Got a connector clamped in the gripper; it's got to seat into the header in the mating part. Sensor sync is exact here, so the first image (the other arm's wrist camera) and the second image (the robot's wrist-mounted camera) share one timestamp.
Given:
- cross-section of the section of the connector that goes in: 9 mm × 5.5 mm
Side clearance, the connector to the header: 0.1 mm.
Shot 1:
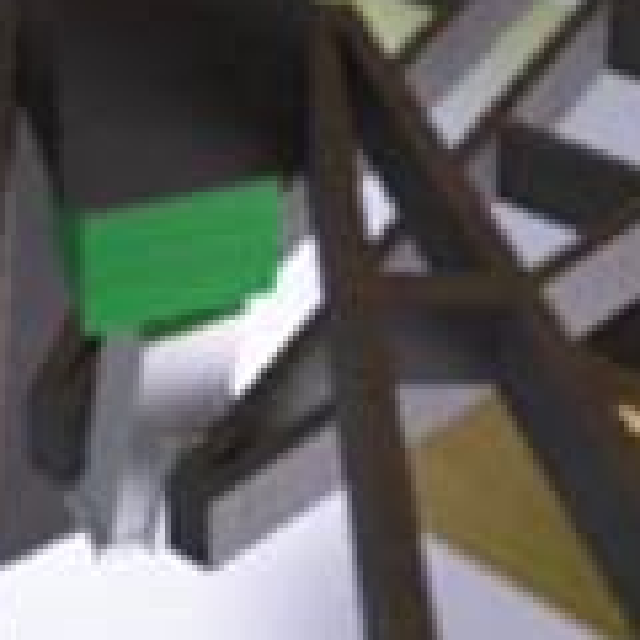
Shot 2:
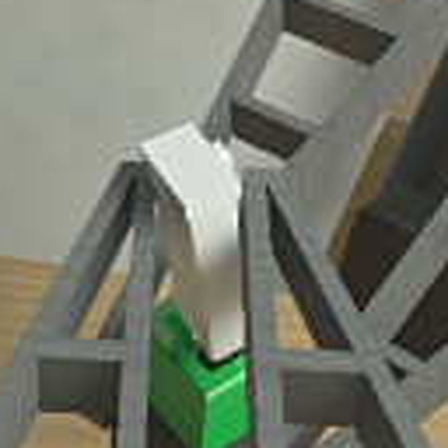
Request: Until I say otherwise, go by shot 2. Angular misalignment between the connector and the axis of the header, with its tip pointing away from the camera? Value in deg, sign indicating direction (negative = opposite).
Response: 3
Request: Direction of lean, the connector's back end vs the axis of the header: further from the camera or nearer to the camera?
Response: nearer
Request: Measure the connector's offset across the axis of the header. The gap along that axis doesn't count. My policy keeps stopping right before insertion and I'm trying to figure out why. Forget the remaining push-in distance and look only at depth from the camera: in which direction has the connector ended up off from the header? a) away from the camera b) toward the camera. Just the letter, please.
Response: b
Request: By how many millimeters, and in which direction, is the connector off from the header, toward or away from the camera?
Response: 1 mm toward the camera
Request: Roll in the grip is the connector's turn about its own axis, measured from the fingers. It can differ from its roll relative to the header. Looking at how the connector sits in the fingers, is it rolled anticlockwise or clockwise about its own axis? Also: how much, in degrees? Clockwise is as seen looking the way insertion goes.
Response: anticlockwise, 28°
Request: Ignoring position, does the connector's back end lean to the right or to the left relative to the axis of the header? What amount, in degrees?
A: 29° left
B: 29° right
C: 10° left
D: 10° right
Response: C
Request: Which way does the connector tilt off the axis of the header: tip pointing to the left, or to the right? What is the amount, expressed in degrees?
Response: right, 10°
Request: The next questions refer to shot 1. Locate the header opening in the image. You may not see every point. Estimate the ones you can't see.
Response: (161, 269)
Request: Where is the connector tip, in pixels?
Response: (181, 297)
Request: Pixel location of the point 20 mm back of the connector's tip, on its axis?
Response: (149, 475)
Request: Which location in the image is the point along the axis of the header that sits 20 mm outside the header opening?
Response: (164, 481)
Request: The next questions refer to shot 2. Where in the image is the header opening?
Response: (204, 334)
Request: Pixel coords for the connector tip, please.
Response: (215, 324)
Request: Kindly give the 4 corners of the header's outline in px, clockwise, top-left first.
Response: (160, 319), (199, 297), (250, 350), (210, 374)
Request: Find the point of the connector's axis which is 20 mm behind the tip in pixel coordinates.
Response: (193, 192)
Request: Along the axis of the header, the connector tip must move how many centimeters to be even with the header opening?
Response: 0.3 cm
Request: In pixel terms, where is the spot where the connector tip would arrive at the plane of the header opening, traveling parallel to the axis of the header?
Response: (213, 342)
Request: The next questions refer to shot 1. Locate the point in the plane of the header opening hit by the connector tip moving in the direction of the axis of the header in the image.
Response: (181, 266)
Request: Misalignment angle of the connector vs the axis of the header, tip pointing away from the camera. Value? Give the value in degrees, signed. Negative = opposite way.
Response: -8
